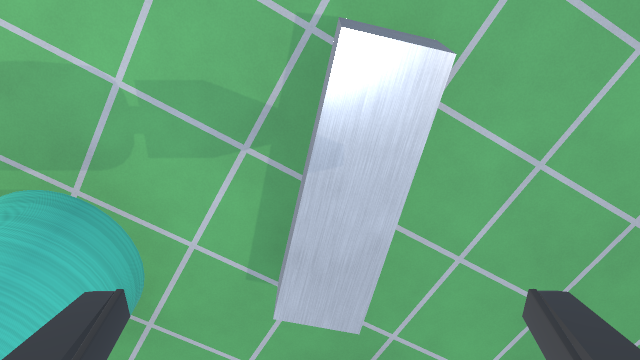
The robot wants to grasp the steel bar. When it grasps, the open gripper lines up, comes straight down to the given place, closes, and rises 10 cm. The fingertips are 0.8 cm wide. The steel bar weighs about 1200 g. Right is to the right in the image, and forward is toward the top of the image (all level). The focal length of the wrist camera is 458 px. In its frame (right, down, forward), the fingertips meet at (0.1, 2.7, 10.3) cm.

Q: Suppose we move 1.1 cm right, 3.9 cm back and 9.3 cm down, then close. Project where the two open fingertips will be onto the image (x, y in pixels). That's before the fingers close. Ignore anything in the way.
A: (249, 230) and (449, 229)

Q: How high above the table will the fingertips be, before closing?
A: 1.7 cm

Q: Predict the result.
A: It swings in the fingers, since they grip too far from its center of mass.

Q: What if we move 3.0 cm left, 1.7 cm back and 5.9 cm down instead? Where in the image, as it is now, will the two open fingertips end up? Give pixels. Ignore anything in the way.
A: (116, 228) and (365, 227)

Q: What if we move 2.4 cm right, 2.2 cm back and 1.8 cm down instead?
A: (252, 321) and (572, 321)

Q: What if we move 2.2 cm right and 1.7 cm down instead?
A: (238, 257) and (584, 257)

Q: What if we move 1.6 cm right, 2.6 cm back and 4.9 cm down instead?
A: (242, 265) and (500, 265)
